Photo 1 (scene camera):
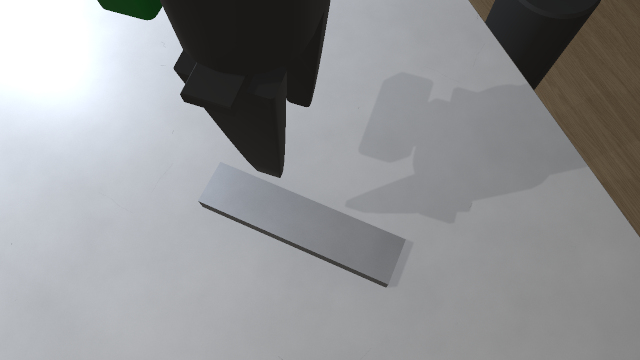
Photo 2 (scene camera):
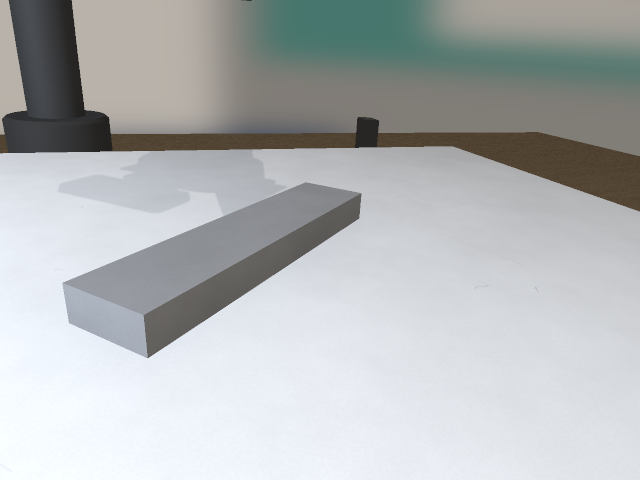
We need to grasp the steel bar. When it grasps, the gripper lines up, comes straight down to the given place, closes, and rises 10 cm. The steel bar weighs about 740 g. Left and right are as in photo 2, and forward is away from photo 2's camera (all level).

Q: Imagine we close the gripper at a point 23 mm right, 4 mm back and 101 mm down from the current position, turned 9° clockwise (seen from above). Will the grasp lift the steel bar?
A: Yes.
